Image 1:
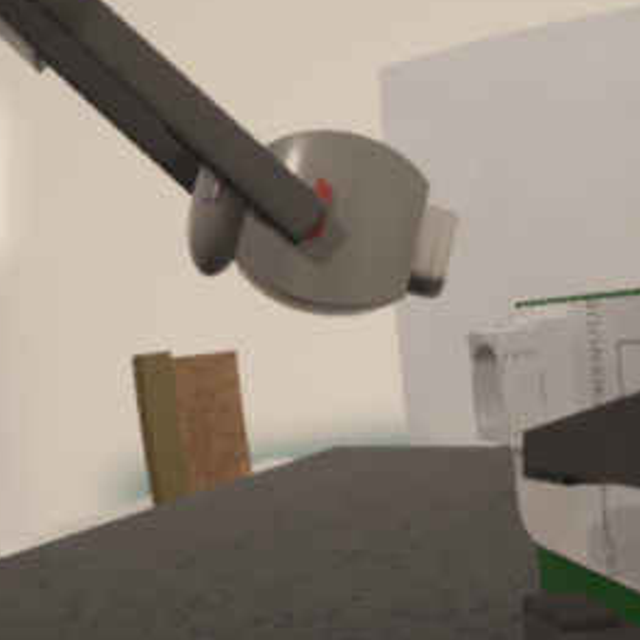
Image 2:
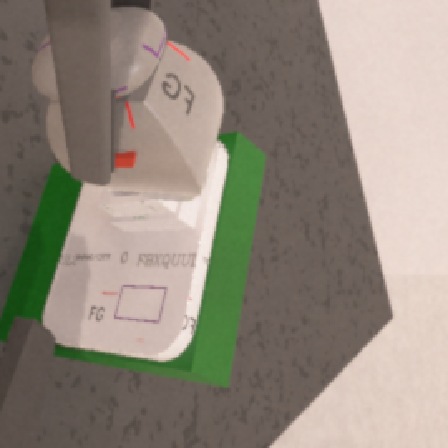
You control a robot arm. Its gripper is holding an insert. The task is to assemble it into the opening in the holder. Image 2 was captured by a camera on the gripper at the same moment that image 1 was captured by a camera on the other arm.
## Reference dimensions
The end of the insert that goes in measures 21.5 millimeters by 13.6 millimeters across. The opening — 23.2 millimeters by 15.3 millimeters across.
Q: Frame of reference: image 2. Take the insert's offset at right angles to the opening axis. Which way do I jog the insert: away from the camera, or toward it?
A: away
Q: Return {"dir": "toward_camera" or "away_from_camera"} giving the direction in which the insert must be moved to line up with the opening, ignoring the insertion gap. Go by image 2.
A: {"dir": "away_from_camera"}
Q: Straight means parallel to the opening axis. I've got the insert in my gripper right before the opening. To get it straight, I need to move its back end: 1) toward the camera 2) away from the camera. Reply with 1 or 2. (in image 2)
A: 2
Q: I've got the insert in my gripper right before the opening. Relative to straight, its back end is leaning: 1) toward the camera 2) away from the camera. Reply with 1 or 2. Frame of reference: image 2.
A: 1
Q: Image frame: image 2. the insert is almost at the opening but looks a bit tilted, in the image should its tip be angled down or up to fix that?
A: its tip should be angled up.
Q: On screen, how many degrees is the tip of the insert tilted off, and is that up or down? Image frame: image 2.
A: 16°, down
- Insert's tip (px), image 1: [445, 255]
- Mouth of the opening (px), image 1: [488, 387]
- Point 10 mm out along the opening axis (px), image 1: [452, 392]
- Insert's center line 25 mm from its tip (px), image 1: [342, 230]
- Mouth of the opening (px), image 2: [132, 175]
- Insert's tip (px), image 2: [173, 181]
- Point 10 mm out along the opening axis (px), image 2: [113, 163]
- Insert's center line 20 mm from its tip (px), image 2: [148, 140]
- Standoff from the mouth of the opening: 13.7 mm
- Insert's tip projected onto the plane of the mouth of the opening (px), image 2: [201, 201]
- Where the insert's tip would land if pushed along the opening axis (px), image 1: [497, 252]
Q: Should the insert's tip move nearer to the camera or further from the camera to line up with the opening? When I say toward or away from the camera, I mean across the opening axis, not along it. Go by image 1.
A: Further
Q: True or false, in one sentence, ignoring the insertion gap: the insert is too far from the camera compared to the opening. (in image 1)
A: False, it is not too far from the camera.
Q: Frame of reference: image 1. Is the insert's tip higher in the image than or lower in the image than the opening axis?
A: Higher
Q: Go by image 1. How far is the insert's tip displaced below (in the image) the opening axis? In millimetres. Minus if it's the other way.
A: -33.7
